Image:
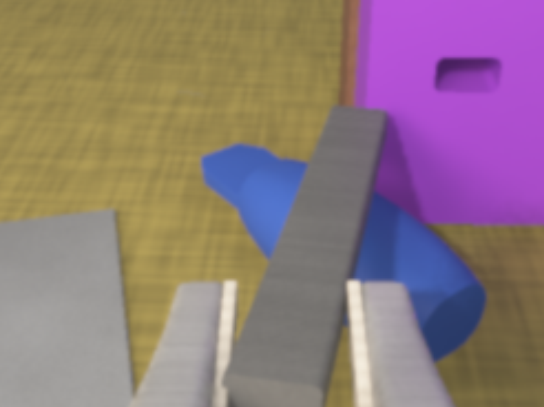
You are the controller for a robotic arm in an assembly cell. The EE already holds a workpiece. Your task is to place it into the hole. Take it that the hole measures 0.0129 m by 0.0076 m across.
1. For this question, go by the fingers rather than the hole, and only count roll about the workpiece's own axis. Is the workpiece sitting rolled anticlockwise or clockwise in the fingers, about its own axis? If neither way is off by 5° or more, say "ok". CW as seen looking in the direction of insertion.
ok
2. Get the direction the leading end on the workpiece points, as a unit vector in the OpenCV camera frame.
[0.19, -0.37, 0.91]
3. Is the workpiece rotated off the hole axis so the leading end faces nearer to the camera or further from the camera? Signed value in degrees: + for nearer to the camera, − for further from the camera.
-9
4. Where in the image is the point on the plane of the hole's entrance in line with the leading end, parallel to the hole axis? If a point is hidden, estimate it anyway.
(357, 112)
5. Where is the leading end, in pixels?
(358, 121)
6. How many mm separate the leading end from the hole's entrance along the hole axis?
4 mm
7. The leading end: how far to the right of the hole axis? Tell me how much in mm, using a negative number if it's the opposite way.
-23
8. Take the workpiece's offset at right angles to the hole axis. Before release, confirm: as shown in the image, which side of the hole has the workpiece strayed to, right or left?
Left
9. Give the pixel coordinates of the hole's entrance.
(467, 75)
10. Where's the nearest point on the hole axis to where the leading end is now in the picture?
(471, 84)
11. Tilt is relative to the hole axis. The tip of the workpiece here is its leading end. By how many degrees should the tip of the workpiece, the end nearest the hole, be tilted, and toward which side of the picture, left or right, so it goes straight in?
9° to the left
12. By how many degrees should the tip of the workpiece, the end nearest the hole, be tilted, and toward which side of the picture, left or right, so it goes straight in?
9° to the left
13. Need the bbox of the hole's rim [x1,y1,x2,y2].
[434, 57, 501, 92]
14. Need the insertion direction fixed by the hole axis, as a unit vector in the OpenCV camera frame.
[0.00, -0.47, 0.88]
